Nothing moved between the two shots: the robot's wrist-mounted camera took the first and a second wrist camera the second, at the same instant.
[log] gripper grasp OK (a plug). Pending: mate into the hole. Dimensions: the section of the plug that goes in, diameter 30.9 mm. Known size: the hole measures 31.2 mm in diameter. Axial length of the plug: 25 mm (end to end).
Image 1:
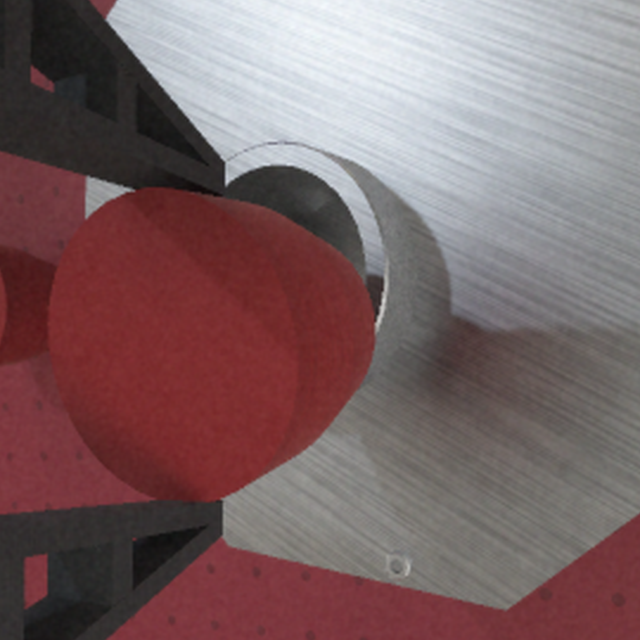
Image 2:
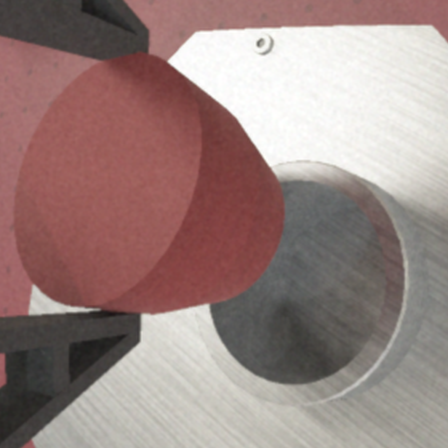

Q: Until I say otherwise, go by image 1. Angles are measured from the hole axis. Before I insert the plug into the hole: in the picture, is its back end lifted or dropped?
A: Dropped
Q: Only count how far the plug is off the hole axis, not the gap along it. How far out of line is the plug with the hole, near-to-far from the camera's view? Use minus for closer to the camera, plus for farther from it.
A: -10 mm
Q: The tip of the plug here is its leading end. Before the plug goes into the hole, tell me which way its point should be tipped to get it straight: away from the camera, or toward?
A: Toward
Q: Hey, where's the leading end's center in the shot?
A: (293, 327)
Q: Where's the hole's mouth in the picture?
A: (271, 276)
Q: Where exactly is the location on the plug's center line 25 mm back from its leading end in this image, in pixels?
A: (163, 351)
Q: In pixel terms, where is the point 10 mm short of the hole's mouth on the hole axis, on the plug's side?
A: (226, 272)
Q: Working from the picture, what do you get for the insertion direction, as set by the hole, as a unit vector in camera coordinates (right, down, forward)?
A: [0.48, -0.08, 0.88]
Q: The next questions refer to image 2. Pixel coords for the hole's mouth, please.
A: (290, 281)
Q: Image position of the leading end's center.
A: (216, 223)
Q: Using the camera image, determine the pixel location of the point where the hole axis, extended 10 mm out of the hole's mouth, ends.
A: (254, 277)
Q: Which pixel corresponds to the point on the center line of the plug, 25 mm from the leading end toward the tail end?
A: (96, 175)
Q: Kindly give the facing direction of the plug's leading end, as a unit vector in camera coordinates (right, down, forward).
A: [0.52, 0.23, 0.82]
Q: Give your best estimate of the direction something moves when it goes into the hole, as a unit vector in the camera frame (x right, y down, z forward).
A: [0.51, 0.13, 0.85]
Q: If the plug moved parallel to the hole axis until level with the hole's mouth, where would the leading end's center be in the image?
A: (245, 230)
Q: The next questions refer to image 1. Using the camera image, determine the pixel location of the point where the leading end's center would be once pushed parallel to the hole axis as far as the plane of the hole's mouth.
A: (326, 327)
